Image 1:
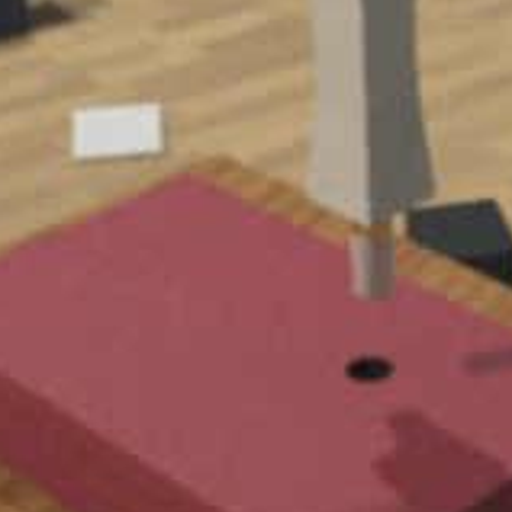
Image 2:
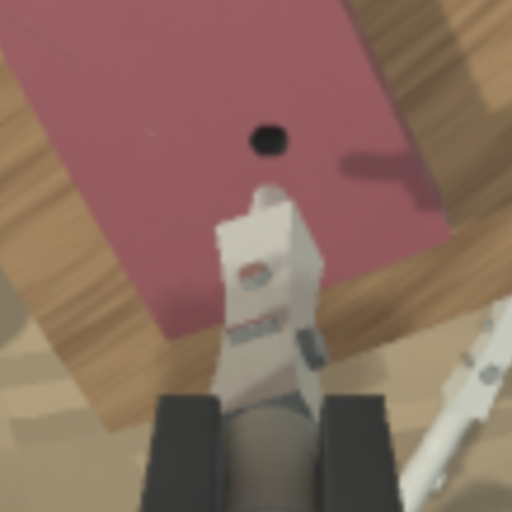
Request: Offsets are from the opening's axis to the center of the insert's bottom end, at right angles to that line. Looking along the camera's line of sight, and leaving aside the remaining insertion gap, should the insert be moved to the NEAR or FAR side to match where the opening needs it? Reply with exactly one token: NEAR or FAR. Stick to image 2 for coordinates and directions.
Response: NEAR

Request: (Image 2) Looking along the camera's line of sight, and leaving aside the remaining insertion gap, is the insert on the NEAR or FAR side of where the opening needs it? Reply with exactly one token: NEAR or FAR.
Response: FAR
